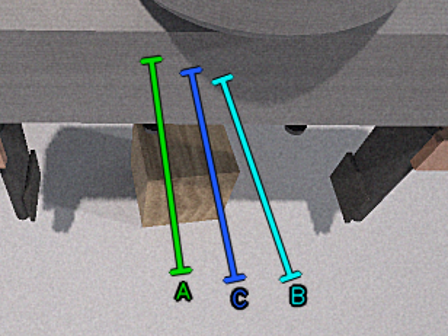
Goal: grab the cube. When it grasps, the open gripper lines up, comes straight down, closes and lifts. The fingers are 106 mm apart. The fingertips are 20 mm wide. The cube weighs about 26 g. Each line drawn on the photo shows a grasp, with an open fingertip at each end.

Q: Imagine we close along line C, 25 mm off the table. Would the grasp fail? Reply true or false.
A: false
